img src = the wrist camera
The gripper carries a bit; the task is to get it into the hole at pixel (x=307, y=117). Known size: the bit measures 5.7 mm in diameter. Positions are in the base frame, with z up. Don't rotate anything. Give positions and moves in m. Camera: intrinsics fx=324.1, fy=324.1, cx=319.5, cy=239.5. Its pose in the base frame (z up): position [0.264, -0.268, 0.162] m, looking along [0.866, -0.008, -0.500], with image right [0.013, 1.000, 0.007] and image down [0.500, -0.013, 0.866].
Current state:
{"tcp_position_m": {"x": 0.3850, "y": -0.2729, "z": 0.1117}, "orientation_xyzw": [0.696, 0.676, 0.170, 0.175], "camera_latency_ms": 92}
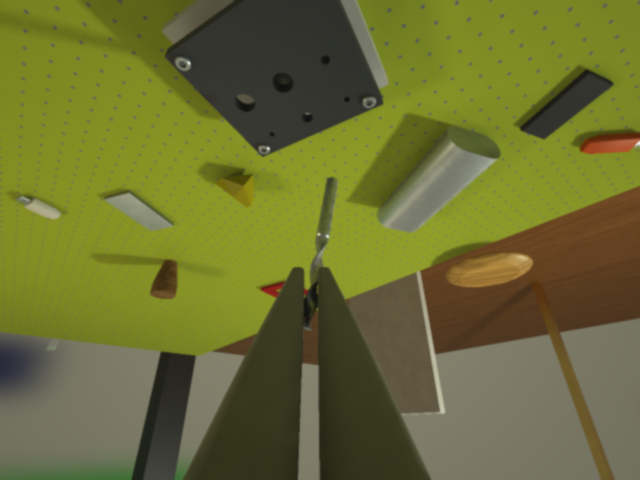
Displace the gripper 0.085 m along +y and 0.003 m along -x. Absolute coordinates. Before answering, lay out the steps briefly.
Now at {"x": 0.3850, "y": -0.2729, "z": 0.1117}
Move by {"x": -0.0030, "y": 0.0850, "z": 0.0000}
x: 0.3850 - 0.0030 = 0.3820
y: -0.2729 + 0.0850 = -0.1879
z: 0.1117 + 0.0000 = 0.1117
Final answer: {"x": 0.3820, "y": -0.1879, "z": 0.1117}
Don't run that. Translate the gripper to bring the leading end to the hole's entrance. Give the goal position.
{"x": 0.3784, "y": -0.2850, "z": 0.0755}
